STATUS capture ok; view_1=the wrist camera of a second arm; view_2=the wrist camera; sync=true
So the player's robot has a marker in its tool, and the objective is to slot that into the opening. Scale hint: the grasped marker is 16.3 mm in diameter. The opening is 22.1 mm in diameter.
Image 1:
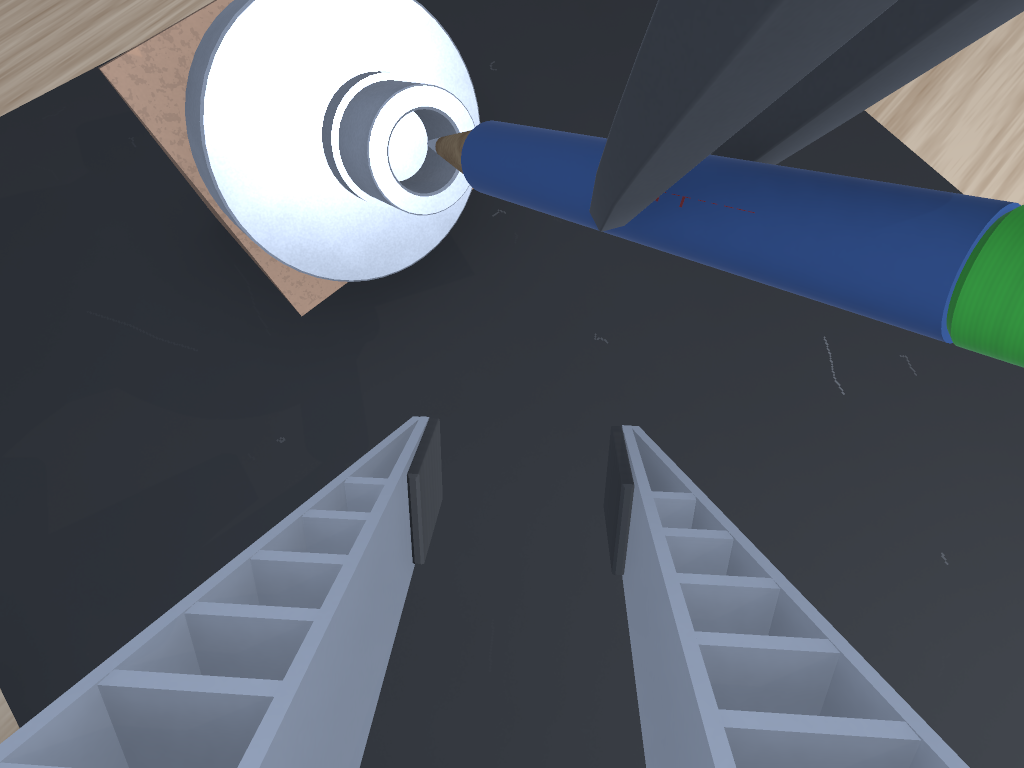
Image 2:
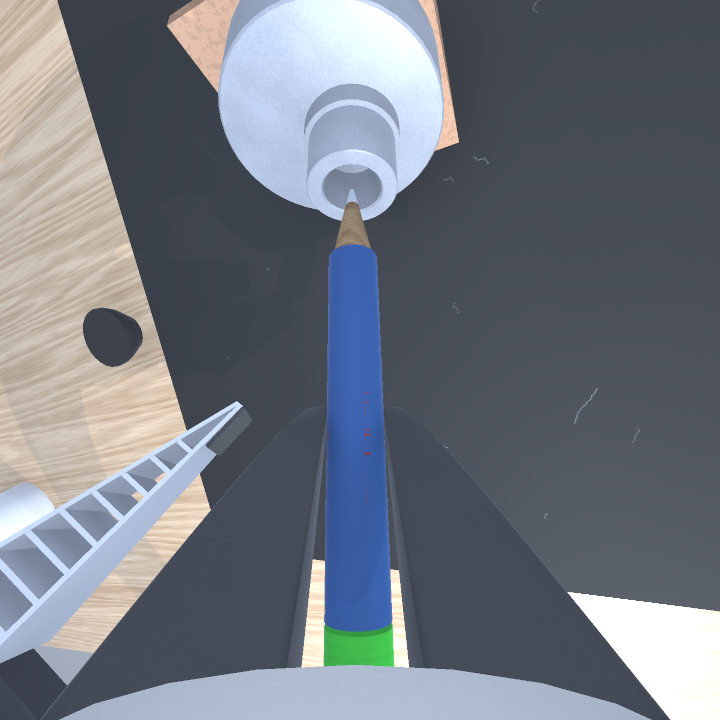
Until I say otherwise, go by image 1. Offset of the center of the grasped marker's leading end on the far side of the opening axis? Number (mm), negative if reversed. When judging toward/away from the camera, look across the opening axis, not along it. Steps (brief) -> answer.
Image 1: leading end at (429, 143), opening at (426, 152)
Image 2: leading end at (351, 190), opening at (352, 190)
Let g be the gap along the axis, d the offset away from image 1's camera, and s the offset downward in image 1
s ≈ -2.6 mm
In image 1 it looks 0.3 mm out along the axis: 0.47 g + 0.88 d + 0.01 s = 0.3
In image 2 it looks -0.1 mm out along the axis: 0.7 g + 0.25 d + 0.67 s = -0.1
Solving: g = 2.7 mm, d = -1.1 mm
Final answer: -1.1

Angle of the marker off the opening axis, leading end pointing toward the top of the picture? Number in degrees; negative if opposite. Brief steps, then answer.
Leading end at (429, 143)
50 mm back along its center line: (541, 170)
If it were straight, that would be at (539, 172)
The difference has a component of 2.6 px toward the top of the picture
At about 5.0 px/mm, that's 2.6 / 5.0 = 0.5 mm
Its back end leans asin(0.5 / 50) = 1° that way, so its leading end points toward the bottom of the picture
Final answer: -1
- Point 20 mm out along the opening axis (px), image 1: (462, 163)
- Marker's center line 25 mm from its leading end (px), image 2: (352, 246)
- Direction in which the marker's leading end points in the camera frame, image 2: [-0.01, -0.94, 0.35]
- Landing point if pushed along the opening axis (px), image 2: (351, 184)
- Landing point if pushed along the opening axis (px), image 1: (425, 142)
